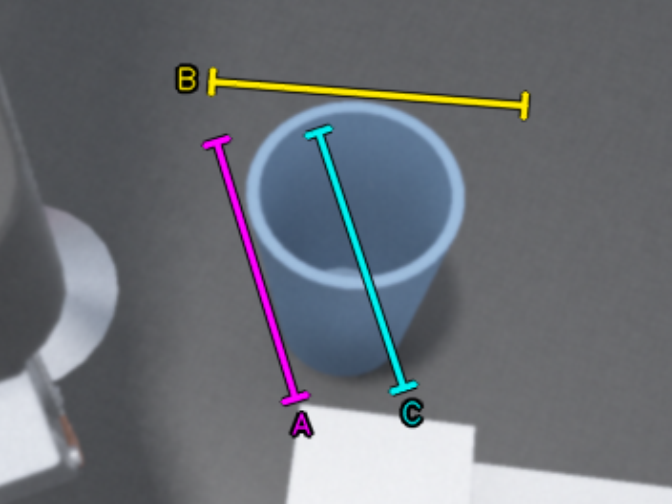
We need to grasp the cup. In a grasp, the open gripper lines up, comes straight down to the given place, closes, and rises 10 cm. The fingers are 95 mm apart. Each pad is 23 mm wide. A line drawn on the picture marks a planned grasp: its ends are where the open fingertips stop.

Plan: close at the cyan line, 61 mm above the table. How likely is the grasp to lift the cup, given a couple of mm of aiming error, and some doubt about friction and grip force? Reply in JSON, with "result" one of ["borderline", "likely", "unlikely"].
{"result": "likely"}
